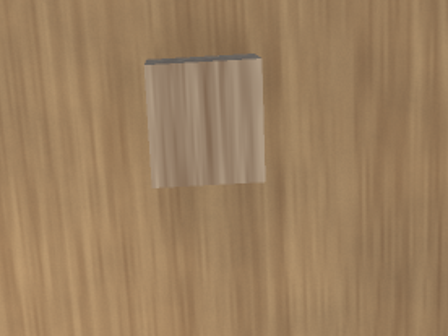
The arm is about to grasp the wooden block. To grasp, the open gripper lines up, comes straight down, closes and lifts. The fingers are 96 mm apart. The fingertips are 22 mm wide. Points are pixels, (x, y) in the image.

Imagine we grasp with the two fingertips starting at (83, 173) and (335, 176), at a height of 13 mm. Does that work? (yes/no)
yes
